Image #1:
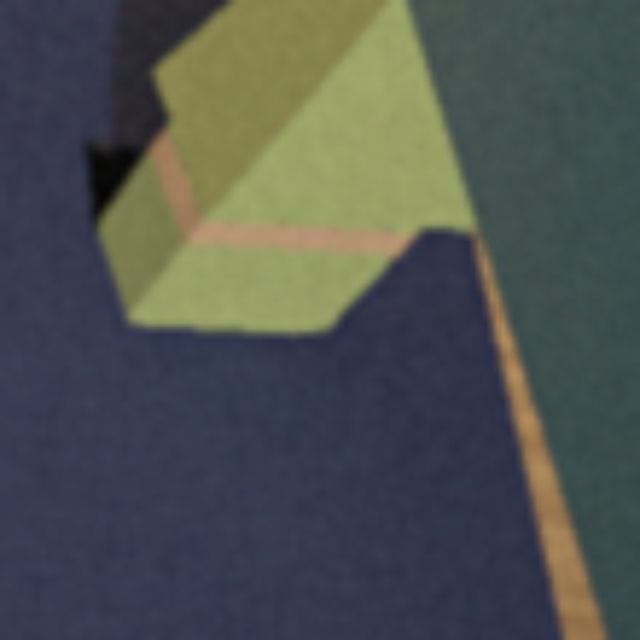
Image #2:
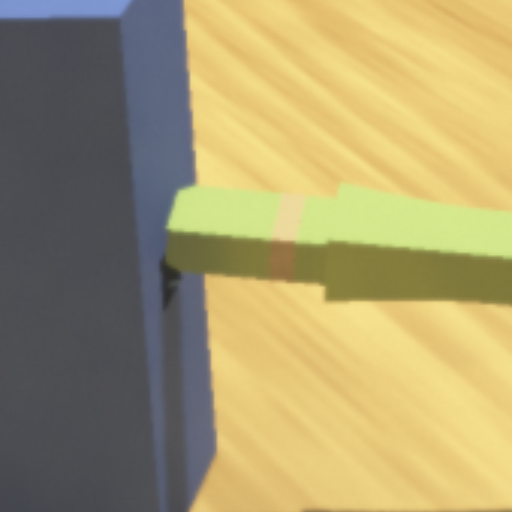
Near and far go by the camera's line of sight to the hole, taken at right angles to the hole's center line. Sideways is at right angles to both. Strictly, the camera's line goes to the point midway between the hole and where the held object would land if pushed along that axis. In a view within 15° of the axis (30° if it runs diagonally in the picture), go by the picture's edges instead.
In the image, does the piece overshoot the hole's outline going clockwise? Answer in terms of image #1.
No.

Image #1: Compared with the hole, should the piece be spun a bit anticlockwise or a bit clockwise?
clockwise

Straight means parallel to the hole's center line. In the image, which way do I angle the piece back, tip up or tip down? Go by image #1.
Tip up

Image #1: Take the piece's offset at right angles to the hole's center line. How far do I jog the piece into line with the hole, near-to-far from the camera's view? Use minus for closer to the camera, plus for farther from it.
+4.5 mm

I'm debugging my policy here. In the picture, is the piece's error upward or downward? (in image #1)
Downward
